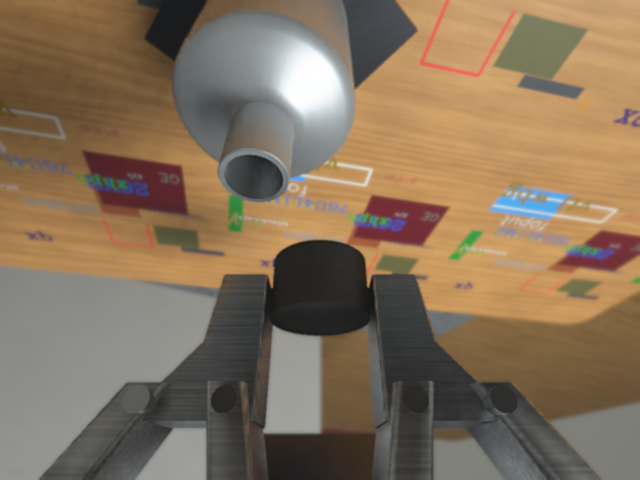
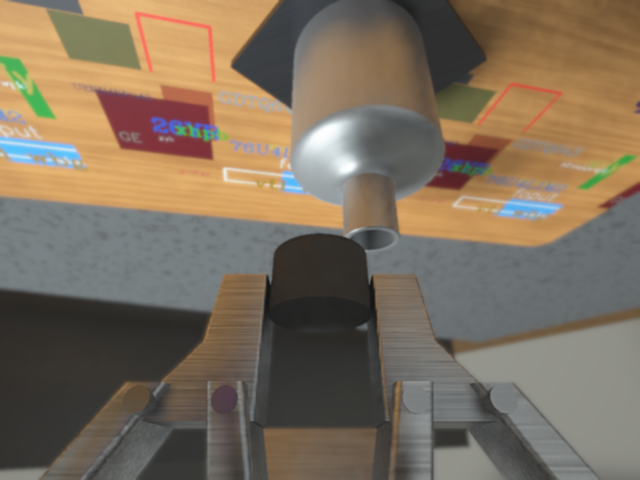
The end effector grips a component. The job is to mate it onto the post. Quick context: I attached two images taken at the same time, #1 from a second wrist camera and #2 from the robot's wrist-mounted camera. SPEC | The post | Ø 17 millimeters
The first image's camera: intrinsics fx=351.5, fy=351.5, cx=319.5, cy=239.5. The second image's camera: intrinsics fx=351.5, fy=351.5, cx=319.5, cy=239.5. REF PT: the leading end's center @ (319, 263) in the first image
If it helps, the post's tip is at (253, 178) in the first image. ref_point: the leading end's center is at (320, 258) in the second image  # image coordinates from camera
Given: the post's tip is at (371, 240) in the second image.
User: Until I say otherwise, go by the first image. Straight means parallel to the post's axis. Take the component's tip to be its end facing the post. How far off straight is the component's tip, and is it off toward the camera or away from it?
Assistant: 6°, toward the camera

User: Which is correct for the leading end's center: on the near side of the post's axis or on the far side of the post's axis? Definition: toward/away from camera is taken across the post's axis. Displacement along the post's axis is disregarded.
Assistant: far side

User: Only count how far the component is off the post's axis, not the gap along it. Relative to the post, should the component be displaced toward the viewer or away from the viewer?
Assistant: Toward the viewer
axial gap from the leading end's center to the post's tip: 13 mm
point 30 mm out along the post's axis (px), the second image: (379, 341)

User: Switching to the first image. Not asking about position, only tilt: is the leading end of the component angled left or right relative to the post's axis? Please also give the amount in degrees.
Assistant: left, 1°

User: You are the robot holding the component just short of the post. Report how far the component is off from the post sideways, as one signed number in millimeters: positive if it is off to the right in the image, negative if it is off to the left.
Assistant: +18 mm

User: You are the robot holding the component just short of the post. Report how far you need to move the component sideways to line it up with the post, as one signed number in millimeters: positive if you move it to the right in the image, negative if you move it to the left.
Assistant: -18 mm
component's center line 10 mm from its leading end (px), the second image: (320, 296)
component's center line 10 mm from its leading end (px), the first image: (319, 300)
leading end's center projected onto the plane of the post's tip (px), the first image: (320, 223)
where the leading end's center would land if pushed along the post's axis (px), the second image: (319, 212)
